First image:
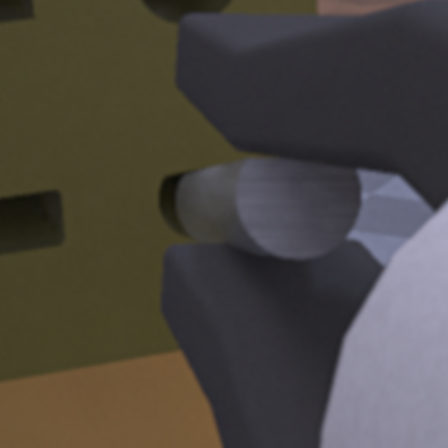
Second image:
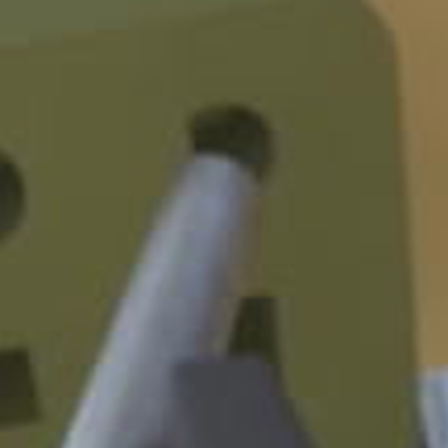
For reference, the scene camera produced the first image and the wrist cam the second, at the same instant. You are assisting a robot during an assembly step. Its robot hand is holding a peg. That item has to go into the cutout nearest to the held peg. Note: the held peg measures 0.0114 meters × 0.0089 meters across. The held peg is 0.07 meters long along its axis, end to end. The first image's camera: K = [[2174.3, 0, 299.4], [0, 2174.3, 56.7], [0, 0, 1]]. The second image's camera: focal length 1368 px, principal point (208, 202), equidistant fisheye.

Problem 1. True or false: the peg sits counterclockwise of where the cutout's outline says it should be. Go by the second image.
False.
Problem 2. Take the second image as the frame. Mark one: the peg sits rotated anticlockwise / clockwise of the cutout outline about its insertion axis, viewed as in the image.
clockwise
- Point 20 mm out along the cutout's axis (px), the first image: (248, 247)
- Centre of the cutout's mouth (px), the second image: (224, 154)
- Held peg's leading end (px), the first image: (223, 201)
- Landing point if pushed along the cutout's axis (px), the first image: (198, 173)
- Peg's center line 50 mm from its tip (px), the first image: (272, 197)
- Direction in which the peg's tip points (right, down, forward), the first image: [-0.13, 0.07, 0.99]
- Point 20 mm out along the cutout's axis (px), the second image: (252, 229)
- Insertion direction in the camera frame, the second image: [-0.13, -0.39, 0.91]
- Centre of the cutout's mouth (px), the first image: (203, 195)
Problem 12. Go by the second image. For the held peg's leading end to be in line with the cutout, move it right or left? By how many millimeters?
Right, 3.0 mm
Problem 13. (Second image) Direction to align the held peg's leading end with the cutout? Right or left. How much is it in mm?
Right, 3.0 mm
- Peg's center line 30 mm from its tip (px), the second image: (143, 396)
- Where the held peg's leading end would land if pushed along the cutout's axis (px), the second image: (198, 162)
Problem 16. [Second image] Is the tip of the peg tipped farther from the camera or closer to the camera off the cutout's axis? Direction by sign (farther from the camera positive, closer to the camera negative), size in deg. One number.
-4.5
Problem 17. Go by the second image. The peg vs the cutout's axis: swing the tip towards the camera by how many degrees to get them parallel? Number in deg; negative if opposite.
-4.5
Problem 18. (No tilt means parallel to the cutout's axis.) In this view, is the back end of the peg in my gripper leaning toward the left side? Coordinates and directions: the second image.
Yes
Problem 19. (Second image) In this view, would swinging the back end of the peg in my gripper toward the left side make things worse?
Yes
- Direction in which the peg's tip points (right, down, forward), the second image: [0.20, -0.55, 0.81]
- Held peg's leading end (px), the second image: (211, 202)
